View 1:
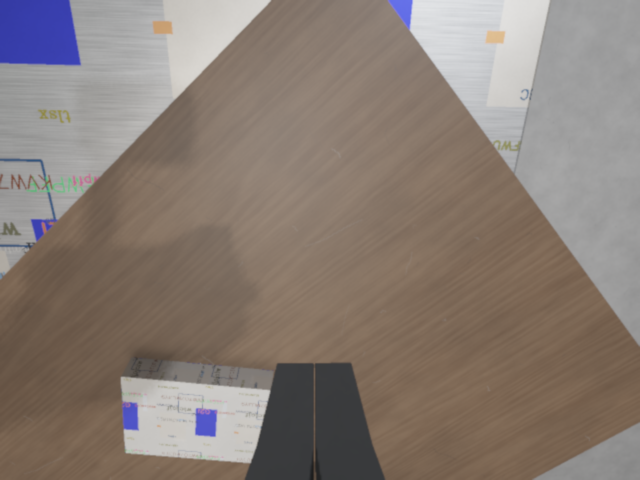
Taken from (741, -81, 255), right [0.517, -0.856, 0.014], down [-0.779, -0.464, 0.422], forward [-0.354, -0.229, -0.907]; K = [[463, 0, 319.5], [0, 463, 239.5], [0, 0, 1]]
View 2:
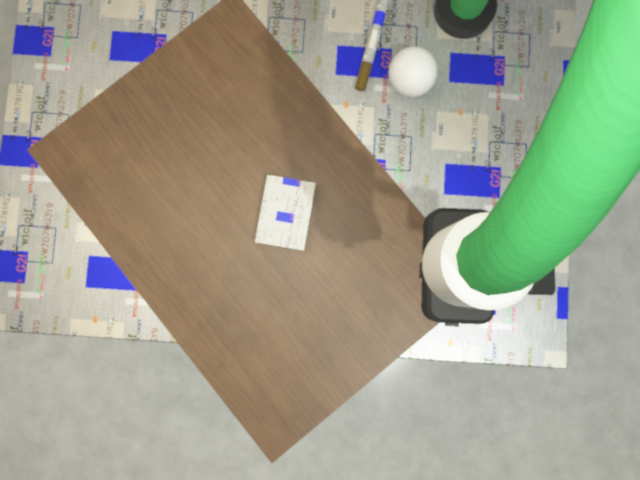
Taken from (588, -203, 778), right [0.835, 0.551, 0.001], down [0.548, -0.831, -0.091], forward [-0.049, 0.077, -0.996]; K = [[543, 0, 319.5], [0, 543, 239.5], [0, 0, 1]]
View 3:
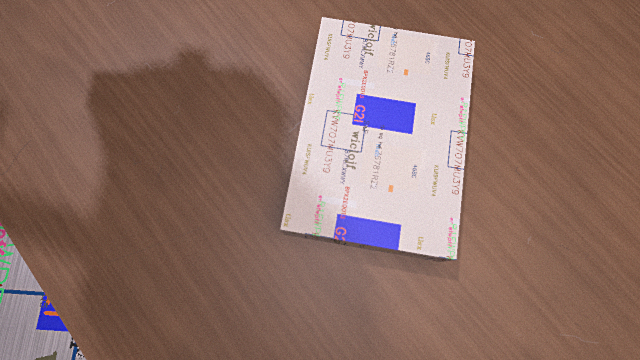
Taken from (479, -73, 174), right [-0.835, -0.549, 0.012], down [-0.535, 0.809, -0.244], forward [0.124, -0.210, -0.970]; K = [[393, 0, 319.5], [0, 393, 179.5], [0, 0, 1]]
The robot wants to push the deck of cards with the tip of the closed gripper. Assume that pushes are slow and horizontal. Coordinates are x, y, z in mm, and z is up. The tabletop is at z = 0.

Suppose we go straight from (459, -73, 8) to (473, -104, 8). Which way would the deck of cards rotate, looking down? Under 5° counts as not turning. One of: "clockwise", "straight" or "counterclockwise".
straight
